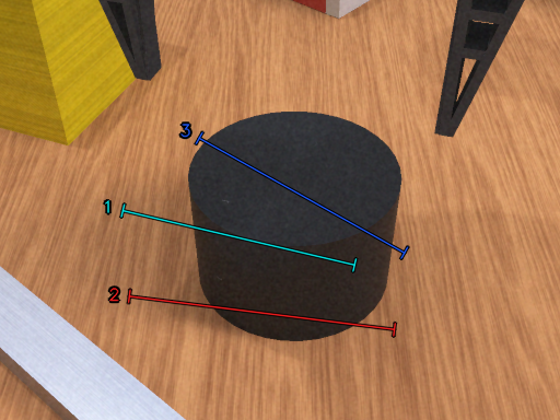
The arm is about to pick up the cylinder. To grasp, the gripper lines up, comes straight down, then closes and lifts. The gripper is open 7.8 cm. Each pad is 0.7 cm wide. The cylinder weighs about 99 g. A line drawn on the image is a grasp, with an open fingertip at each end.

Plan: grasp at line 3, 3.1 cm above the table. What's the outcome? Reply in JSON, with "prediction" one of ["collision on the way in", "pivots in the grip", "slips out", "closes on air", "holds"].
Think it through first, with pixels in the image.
Open fingertips: (199, 138) and (404, 252)
Way in: clear.
The fingers overlap it by 0.7 cm from their tips.
Width at the pads: 5.9 cm
Once gripped, the pads press on it head-on.
Weight: about 99 g
Center of mass: (293, 222), 0.0 cm horizontally from the middle of where it's gripped
The pads can hold that.
Answer: {"prediction": "holds"}
